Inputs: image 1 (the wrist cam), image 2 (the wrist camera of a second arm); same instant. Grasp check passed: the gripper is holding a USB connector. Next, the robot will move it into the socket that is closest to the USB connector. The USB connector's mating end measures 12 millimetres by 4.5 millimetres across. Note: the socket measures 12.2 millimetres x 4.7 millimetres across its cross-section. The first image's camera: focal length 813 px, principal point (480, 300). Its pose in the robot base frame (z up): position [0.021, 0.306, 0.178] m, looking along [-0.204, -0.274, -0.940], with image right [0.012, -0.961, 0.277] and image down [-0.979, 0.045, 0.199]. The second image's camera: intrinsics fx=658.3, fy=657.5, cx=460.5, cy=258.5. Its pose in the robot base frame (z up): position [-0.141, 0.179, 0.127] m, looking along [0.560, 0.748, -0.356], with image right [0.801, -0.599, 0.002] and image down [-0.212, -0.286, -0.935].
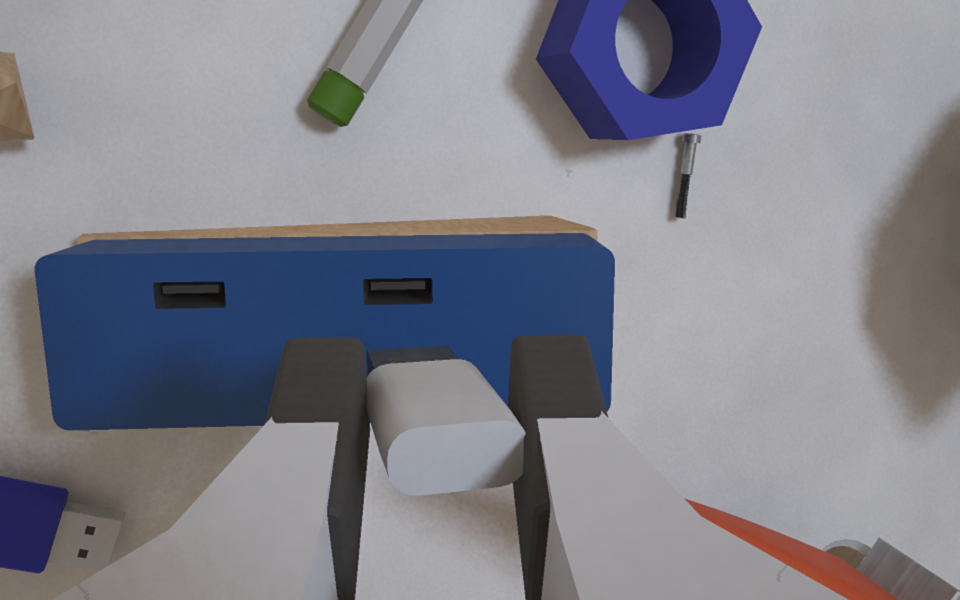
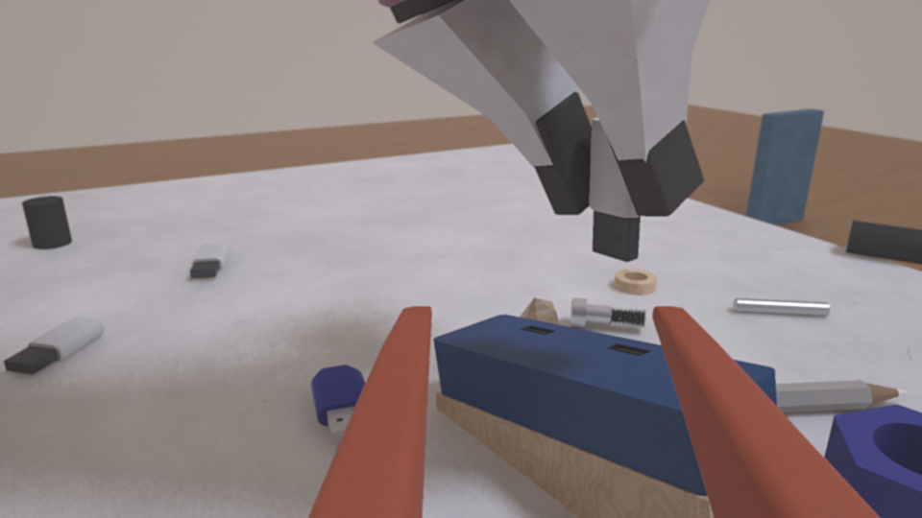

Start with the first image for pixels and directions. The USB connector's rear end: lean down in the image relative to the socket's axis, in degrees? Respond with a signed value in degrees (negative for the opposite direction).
0
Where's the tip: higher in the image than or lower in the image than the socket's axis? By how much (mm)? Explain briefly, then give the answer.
Tip at (408, 362), socket at (397, 291)
Gap along the axis ≈ 28.0 mm
Pushed straight in, it lands at (413, 317)
Its miss has a component of 26.6 px down in the image
Scale that way ≈ 5.5 px/mm
Offset = 26.6 / 5.5 = 4.8 mm
=> lower, 4.8 mm
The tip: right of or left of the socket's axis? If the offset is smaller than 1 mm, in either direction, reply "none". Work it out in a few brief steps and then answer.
Tip at (408, 362), socket at (397, 291)
Gap along the axis ≈ 28.0 mm
Pushed straight in, it lands at (413, 317)
Its miss has a component of 15.3 px right
Scale that way ≈ 5.65 px/mm
Offset = 15.3 / 5.65 = 2.7 mm
=> right
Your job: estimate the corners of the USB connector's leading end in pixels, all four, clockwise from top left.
(366, 350), (449, 344), (449, 374), (367, 380)
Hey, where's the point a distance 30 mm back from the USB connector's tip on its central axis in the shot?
(450, 440)
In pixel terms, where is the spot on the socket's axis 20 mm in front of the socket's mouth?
(392, 317)
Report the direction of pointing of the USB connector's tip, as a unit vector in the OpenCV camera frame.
[-0.24, -0.21, 0.95]
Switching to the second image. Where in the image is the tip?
(614, 255)
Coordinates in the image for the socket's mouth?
(628, 349)
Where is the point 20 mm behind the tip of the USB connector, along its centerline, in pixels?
(618, 180)
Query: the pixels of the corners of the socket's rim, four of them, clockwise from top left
(605, 348), (616, 343), (651, 350), (640, 356)
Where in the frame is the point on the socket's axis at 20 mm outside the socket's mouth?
(621, 279)
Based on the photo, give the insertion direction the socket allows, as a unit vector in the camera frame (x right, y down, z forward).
[0.14, 0.97, 0.18]
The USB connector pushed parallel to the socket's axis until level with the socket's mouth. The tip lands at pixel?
(624, 356)
